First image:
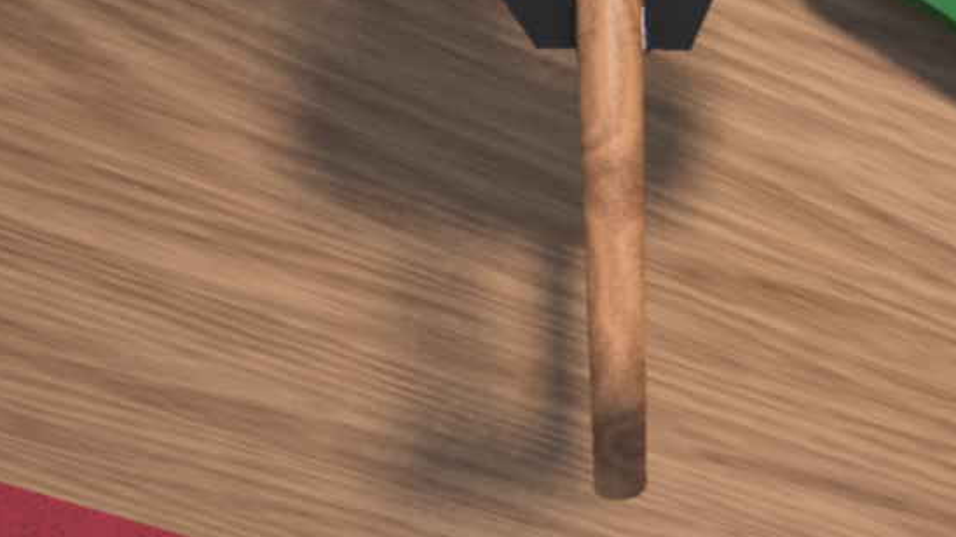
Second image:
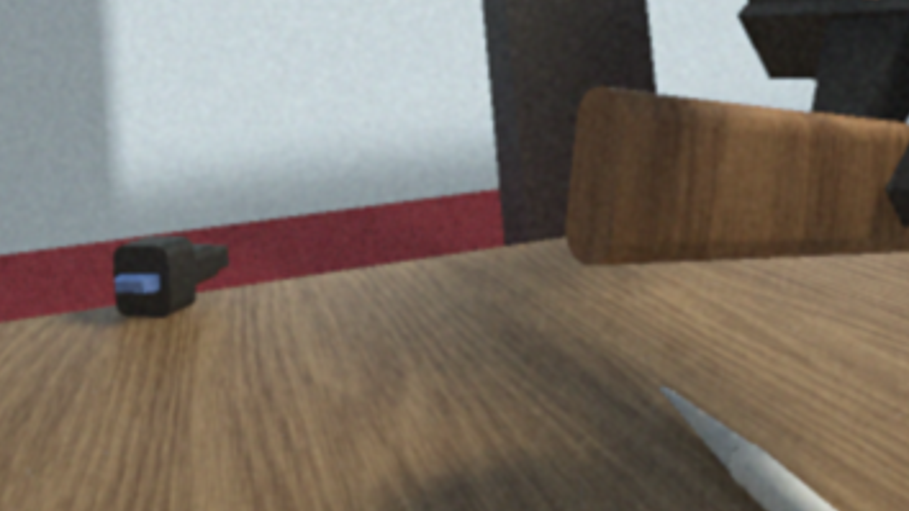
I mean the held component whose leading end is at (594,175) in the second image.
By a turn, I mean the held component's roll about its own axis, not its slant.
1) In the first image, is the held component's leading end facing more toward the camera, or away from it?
Away

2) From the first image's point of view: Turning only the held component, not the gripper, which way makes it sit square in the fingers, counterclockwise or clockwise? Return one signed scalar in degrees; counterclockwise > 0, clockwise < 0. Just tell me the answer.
-4

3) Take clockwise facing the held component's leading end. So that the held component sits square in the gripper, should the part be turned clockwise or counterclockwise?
Counterclockwise
